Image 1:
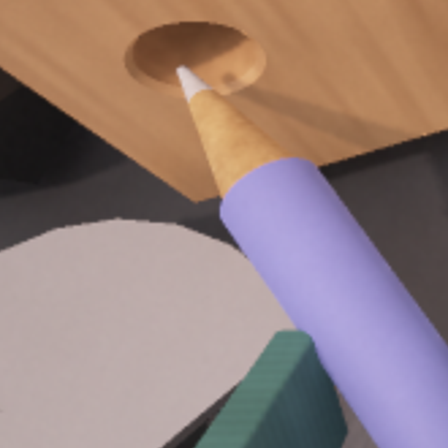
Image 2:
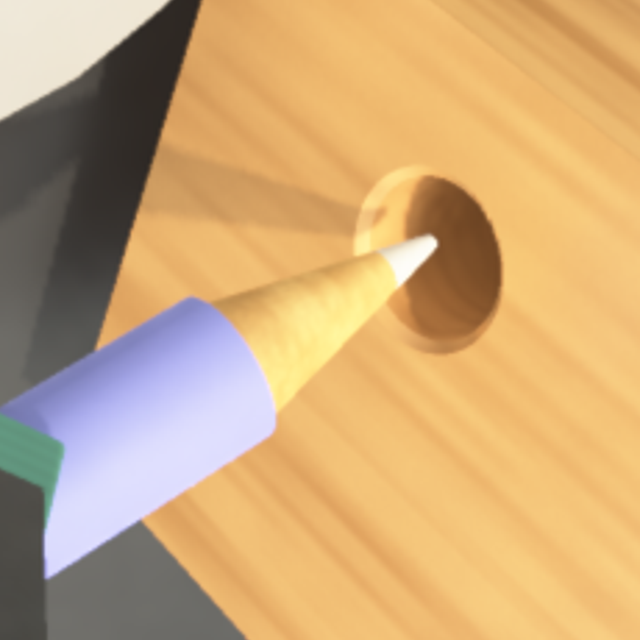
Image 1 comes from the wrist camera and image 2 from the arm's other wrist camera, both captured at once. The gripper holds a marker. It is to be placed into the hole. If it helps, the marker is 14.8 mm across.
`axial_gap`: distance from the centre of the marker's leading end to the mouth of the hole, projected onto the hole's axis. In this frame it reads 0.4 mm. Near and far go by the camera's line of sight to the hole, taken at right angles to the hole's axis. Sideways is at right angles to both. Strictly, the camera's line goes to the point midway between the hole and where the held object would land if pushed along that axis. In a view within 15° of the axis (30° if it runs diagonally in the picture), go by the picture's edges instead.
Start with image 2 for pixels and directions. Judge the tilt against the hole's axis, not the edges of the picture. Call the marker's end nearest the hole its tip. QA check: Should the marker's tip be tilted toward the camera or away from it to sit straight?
The tip should be tilted 17.8° away from the camera.
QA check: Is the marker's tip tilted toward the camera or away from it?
The tip is tilted 17.8° toward the camera.
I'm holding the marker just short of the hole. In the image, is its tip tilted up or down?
Up
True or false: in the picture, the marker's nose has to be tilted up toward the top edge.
False
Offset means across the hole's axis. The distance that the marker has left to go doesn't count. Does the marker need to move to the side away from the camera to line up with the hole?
Yes
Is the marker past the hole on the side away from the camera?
No
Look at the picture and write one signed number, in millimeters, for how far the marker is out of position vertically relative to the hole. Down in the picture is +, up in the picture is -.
-1.8 mm
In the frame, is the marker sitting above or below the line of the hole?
Above
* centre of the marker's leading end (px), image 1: (182, 69)
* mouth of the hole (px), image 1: (197, 61)
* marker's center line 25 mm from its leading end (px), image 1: (270, 193)
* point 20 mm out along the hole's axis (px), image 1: (218, 181)
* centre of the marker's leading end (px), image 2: (431, 241)
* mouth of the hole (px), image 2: (425, 262)
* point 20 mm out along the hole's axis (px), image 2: (284, 308)
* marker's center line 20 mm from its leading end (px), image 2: (270, 340)
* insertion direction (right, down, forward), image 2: [0.72, -0.30, 0.62]
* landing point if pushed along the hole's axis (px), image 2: (433, 240)
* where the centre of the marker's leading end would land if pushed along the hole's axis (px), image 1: (181, 67)
